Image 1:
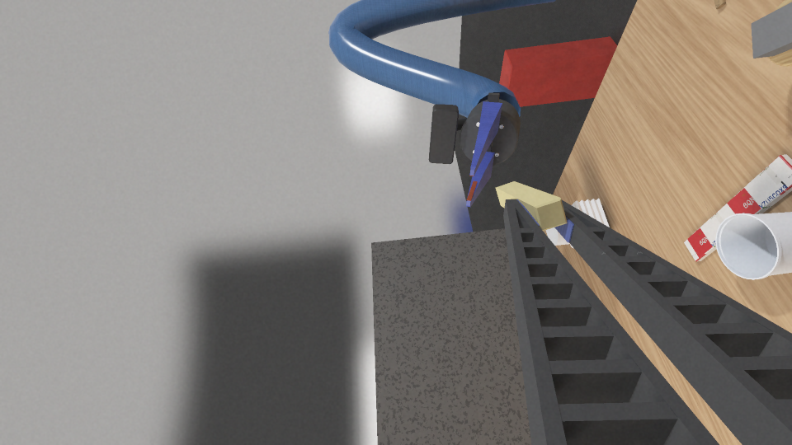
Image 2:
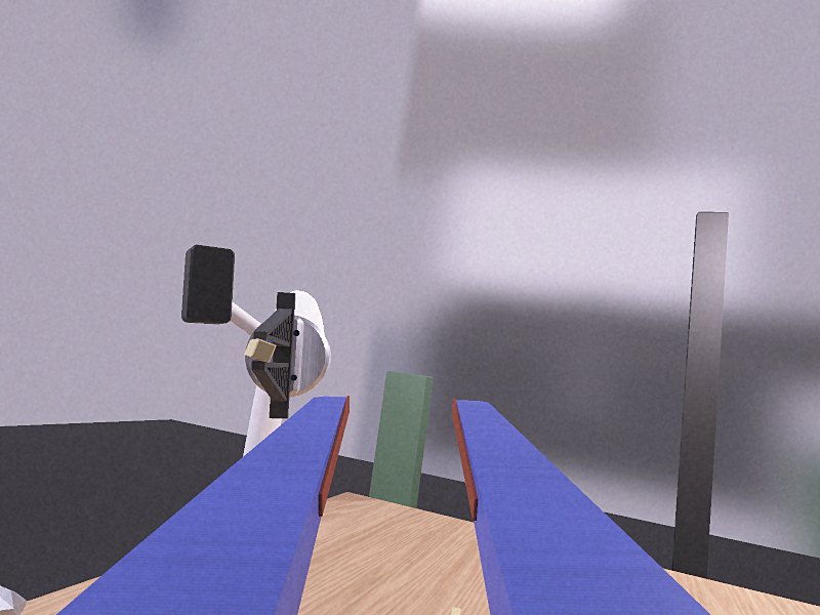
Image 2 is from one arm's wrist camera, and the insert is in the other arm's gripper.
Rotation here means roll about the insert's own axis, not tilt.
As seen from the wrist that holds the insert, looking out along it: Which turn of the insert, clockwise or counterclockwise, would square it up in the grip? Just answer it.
clockwise

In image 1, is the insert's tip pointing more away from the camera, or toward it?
away

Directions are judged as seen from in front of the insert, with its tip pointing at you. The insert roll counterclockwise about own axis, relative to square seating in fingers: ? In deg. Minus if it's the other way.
-18

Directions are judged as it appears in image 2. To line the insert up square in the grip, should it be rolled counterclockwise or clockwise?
counterclockwise

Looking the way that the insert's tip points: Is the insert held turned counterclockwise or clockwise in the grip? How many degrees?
18° counterclockwise
